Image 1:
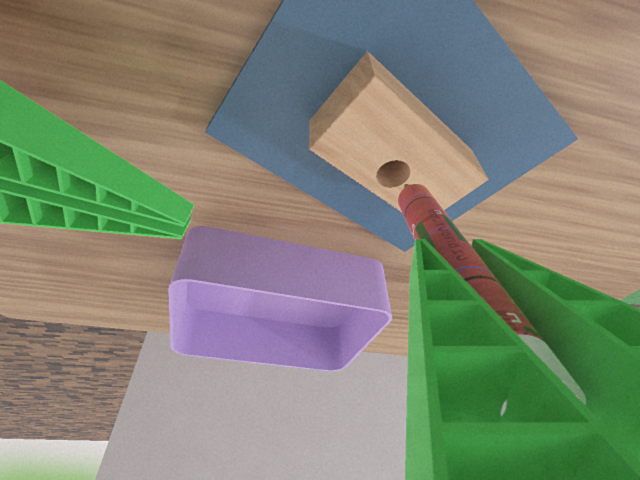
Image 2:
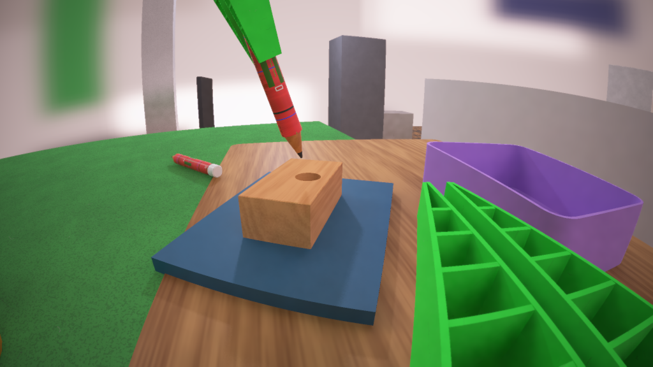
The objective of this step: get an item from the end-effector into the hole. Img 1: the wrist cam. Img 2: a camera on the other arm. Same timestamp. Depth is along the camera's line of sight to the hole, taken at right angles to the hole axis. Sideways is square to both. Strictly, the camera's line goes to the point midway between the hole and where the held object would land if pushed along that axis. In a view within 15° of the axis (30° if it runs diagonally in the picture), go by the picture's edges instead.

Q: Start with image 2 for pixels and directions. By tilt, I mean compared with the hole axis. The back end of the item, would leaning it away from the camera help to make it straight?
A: Yes

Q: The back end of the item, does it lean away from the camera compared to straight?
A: No

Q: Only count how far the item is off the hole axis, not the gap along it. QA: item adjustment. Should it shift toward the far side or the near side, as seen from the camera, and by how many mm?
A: Near side, 2.3 mm

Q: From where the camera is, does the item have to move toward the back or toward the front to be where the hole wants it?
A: front

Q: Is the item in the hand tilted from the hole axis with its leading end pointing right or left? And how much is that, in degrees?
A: right, 18 degrees

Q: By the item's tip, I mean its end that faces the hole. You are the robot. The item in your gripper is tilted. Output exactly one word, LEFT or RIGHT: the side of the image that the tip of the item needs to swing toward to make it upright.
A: LEFT
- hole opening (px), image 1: (393, 174)
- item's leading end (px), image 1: (405, 185)
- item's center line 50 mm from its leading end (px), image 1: (430, 226)
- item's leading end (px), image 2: (301, 157)
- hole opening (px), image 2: (307, 176)
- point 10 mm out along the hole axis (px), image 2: (307, 163)
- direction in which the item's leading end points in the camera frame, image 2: [0.29, 0.81, 0.50]
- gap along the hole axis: 13.4 mm
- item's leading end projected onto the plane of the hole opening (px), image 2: (301, 175)
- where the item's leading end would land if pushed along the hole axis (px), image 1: (401, 169)

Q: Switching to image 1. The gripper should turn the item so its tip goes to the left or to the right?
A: So the tip goes to the right.

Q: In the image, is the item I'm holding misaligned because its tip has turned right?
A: No

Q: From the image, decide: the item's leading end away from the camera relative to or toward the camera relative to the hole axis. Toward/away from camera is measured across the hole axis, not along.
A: toward

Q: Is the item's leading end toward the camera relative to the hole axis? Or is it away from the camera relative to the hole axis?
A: toward
